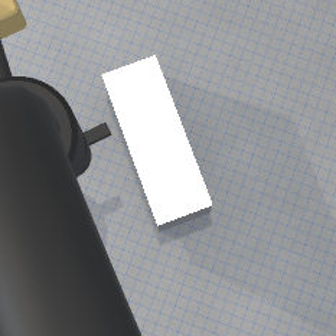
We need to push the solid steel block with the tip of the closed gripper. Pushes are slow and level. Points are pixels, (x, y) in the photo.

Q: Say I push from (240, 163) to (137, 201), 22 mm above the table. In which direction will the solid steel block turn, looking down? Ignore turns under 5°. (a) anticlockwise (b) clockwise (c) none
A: b
